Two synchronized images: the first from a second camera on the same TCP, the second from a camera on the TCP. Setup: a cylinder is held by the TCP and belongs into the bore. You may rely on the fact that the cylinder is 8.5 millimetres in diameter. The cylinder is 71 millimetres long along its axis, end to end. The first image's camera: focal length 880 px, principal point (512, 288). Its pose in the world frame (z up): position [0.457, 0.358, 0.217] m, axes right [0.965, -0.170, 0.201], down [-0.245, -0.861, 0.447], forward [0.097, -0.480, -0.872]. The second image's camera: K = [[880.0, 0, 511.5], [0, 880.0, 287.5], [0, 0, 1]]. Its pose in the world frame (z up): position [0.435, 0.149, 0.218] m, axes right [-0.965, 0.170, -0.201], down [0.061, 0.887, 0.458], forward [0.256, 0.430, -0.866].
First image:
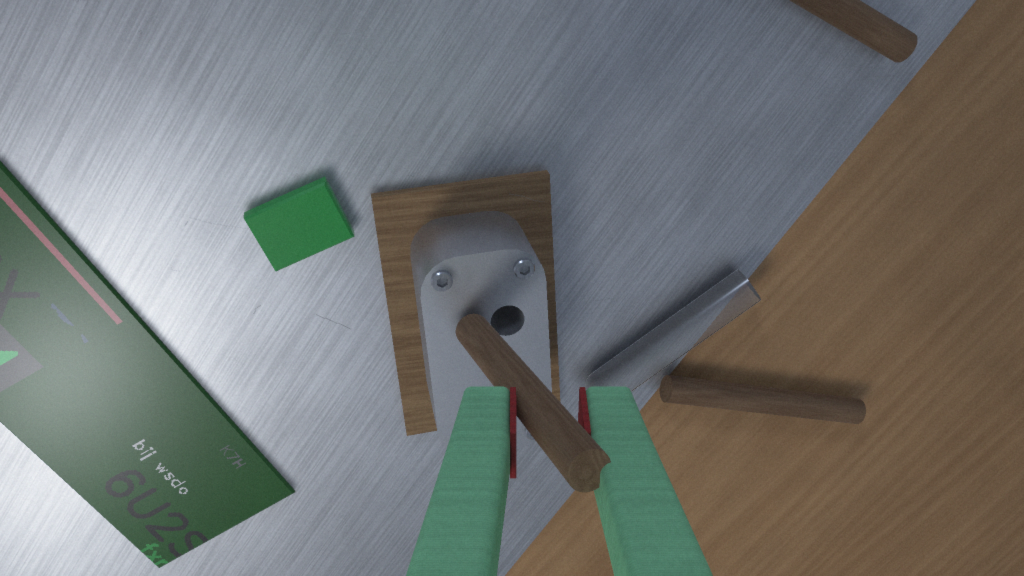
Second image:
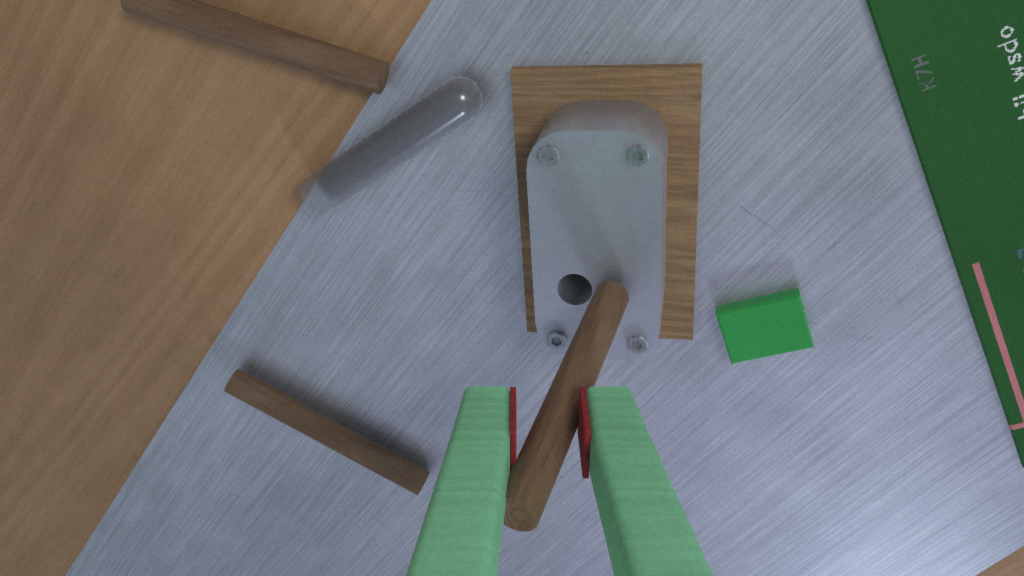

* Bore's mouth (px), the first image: (507, 320)
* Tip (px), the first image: (472, 329)
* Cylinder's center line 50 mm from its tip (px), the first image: (546, 419)
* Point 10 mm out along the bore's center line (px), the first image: (515, 340)
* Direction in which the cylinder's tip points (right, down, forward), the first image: [-0.33, -0.31, 0.89]
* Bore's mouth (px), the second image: (574, 289)
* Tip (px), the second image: (611, 295)
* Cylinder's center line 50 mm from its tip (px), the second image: (550, 437)
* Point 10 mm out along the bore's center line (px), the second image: (568, 309)
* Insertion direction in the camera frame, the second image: [0.20, -0.46, 0.87]
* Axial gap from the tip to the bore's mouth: 2.1 mm
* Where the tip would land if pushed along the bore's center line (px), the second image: (612, 291)
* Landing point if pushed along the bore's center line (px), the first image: (470, 325)
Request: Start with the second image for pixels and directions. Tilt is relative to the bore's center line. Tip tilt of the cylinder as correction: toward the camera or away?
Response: As correction, the tip should be tilted 9° away from the camera.
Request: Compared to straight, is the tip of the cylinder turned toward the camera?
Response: Yes
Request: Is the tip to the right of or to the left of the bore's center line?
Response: Right
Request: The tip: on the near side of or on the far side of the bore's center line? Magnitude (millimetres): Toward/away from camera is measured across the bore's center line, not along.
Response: Near side, 2.1 mm
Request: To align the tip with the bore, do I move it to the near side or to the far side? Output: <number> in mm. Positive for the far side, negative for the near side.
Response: 2.1
